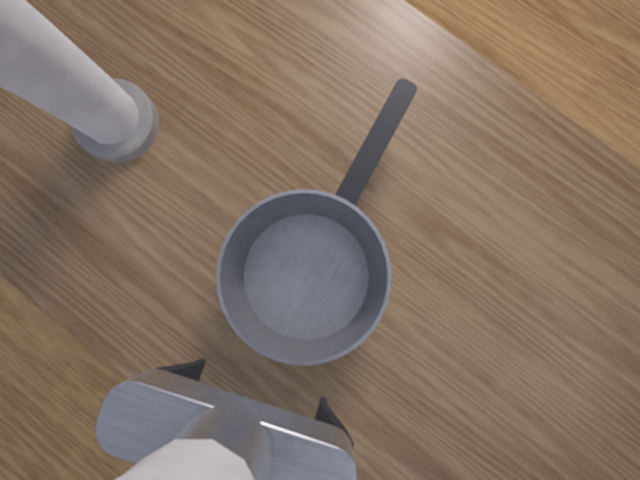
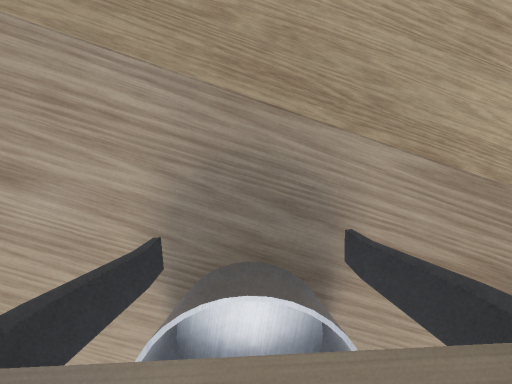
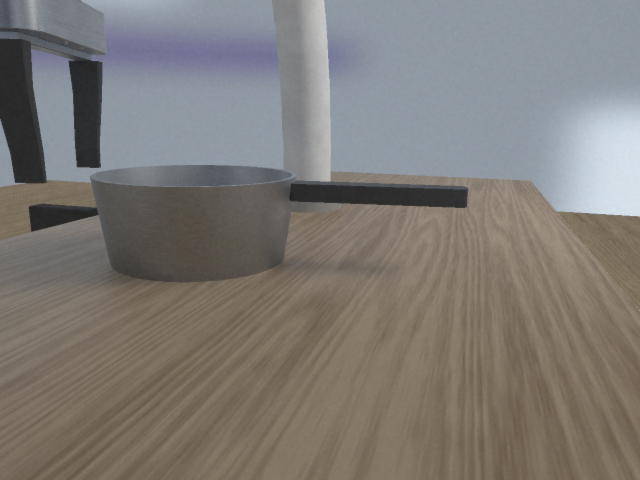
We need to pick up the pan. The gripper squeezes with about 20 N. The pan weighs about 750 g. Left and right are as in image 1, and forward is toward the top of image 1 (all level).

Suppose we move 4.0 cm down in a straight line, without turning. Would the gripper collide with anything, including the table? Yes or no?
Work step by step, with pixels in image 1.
Path of the gripper's tip: (260, 388) to (265, 378)
Height above the table: 6.8 cm to 2.8 cm
Nothing is in the way.
Answer: No
